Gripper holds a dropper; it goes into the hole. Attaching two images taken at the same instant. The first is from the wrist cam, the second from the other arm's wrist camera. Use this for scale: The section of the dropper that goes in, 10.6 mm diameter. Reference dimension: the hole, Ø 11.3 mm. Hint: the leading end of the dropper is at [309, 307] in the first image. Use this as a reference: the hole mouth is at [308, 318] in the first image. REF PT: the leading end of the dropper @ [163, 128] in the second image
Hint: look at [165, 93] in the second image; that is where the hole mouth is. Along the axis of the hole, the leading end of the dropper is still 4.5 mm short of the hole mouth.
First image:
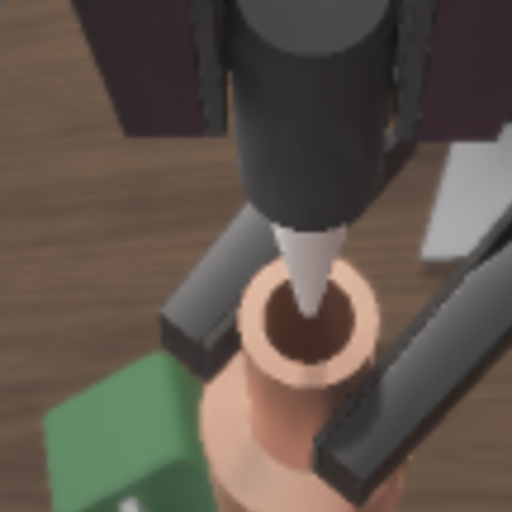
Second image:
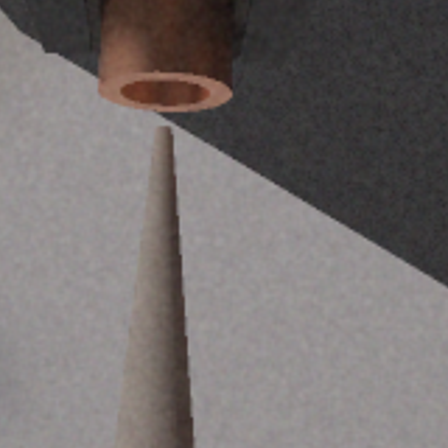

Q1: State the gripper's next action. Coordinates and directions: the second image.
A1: It's lined up and straight, so guide it straight in.
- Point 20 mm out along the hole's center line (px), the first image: [309, 265]
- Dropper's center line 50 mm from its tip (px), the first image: [310, 147]
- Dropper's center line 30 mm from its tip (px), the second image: [156, 390]
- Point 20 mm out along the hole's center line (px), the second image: [160, 256]
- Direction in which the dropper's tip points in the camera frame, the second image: [0.04, -0.92, 0.40]
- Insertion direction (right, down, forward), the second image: [0.04, -0.92, 0.40]
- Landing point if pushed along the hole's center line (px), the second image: [165, 93]
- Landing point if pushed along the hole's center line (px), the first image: [308, 318]
